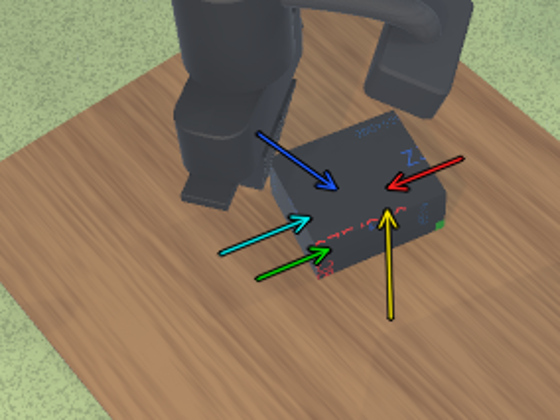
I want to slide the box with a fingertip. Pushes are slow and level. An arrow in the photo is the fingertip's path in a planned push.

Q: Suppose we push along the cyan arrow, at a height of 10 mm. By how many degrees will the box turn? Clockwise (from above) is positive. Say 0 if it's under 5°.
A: 0
